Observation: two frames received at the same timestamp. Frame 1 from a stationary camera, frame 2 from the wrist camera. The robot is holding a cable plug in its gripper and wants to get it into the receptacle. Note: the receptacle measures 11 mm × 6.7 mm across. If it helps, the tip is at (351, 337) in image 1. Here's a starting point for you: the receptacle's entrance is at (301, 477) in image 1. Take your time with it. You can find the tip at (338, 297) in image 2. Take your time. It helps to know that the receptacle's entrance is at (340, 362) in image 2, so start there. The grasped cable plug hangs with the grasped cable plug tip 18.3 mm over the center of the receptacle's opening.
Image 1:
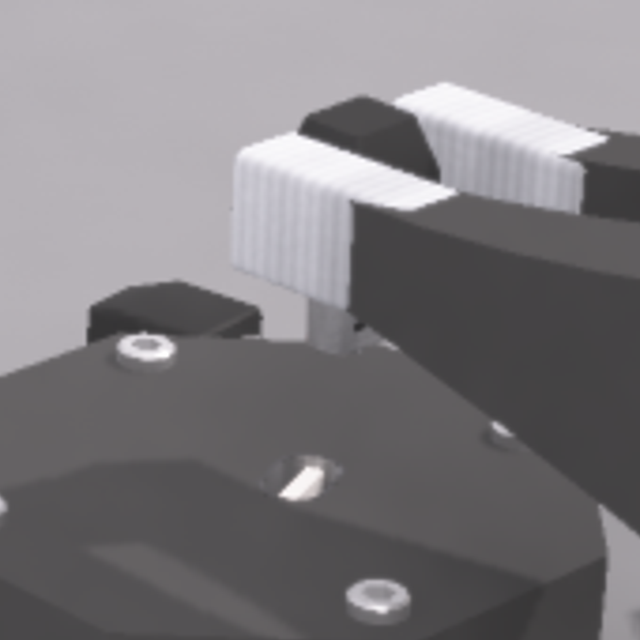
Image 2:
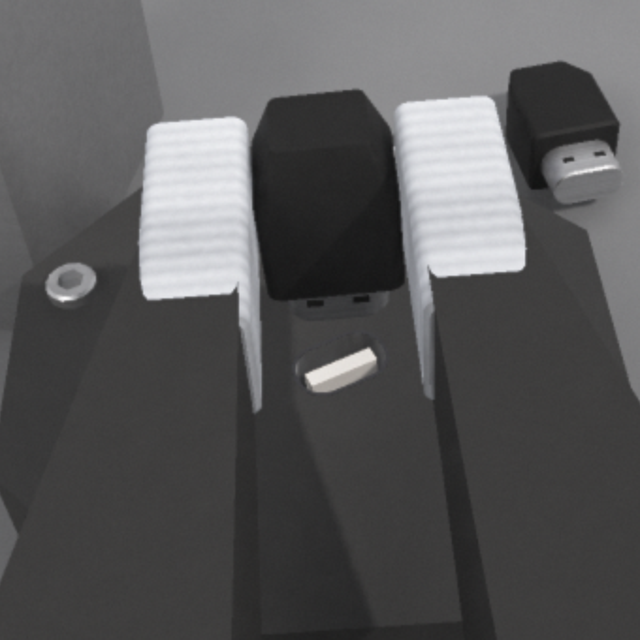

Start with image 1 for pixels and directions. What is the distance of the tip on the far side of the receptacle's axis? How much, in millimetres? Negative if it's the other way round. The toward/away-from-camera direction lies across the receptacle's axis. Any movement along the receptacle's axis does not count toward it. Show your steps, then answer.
Image 1: tip at (351, 337), receptacle at (301, 477)
Image 2: tip at (338, 297), receptacle at (340, 362)
Let g be the gap along the axis, d the offset away from image 1's camera, and s the offset to the right in image 1
s ≈ 4.4 mm
In image 1 it looks 15.0 mm out along the axis: 0.9 g + 0.43 d = 15.0
In image 2 it looks 0.4 mm across the axis (right is positive): 0.75 d + 0.66 s = 0.4
Solving: g = 18.3 mm, d = -3.3 mm
Final answer: -3.3
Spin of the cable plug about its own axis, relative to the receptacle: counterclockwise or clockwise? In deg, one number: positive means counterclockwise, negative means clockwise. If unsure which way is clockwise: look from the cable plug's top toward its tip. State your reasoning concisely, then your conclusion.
Across its tip, its midline runs from (328, 327) to (374, 346)
Matched to the receptacle, that would run from (322, 331) to (380, 342)
So it's rolled about 22° clockwise
Final answer: -22
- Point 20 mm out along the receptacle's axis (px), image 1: (311, 306)
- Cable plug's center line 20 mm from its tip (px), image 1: (359, 159)
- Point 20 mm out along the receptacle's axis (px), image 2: (330, 248)
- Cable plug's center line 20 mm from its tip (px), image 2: (322, 158)
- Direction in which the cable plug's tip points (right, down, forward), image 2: [0.11, 0.71, 0.70]
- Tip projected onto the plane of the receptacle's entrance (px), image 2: (347, 399)
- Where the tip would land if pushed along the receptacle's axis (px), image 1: (341, 493)
